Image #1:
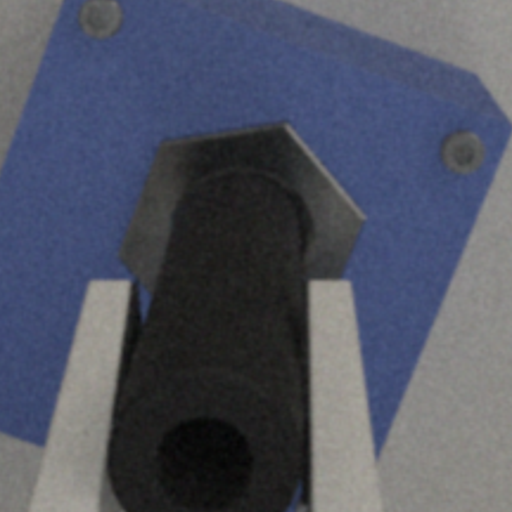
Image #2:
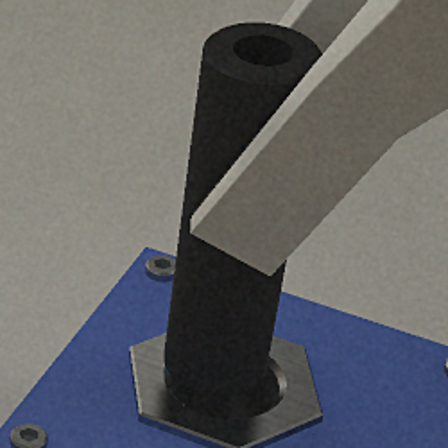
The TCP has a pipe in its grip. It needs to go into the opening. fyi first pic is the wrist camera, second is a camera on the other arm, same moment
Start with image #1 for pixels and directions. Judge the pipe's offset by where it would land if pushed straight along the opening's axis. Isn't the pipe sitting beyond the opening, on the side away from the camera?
No

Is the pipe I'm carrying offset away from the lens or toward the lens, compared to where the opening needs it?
It's offset toward the lens.

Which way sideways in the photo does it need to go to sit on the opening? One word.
right

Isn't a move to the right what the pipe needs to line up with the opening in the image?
Yes

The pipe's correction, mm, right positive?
0.8 mm
